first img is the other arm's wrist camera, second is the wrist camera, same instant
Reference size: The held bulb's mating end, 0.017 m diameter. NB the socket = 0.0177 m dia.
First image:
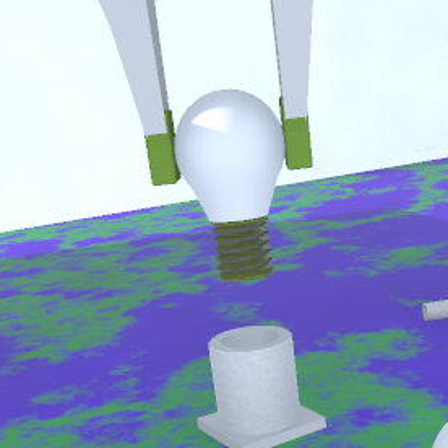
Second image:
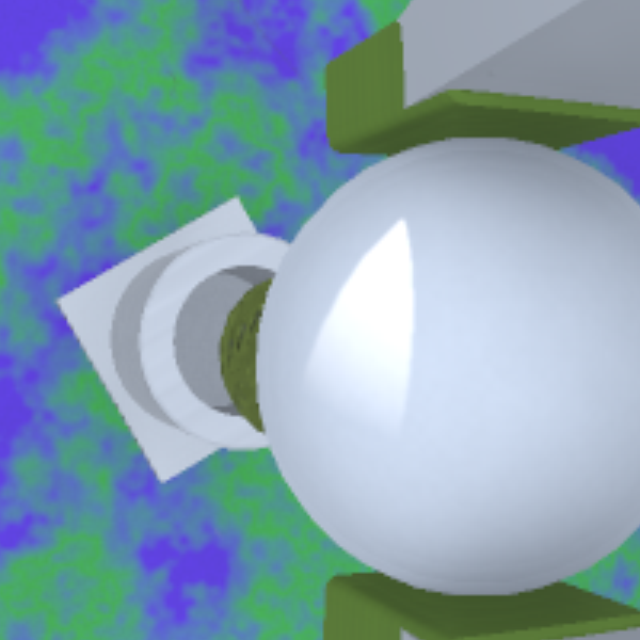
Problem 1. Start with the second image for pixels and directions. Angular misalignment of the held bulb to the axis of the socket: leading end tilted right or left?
left
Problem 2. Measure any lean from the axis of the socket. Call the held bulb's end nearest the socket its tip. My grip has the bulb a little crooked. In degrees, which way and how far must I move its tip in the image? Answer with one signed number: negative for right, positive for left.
-3°
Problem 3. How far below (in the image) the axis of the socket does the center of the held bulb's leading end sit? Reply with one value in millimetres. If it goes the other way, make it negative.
1
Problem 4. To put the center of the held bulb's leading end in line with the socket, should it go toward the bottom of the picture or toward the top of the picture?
up
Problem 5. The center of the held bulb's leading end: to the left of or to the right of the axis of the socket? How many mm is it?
0 mm
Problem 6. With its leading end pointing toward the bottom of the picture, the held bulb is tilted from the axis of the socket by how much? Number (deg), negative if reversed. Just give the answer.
0
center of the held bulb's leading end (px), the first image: (246, 275)
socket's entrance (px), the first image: (249, 338)
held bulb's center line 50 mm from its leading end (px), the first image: (223, 96)
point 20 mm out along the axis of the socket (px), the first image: (241, 273)
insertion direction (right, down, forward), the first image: [0.10, 0.92, 0.38]
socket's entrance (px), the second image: (247, 341)
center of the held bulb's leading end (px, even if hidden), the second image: (296, 356)
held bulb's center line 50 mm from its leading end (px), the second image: (596, 372)
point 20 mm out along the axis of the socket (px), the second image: (298, 343)
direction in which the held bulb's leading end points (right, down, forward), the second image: [-0.14, 0.00, 0.99]
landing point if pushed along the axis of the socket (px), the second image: (248, 352)
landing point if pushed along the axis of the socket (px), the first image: (254, 337)
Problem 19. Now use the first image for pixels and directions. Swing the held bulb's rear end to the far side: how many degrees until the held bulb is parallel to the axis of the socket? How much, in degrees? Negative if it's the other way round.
-3
